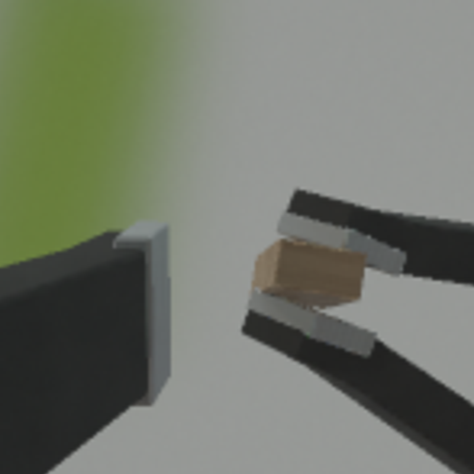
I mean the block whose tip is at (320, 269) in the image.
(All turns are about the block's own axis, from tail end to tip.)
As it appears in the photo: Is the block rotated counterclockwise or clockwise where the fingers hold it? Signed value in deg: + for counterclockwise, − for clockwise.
11.2

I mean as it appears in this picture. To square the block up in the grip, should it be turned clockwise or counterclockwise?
clockwise

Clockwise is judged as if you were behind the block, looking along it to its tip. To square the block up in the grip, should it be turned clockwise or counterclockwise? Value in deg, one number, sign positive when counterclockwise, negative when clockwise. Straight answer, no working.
11.2
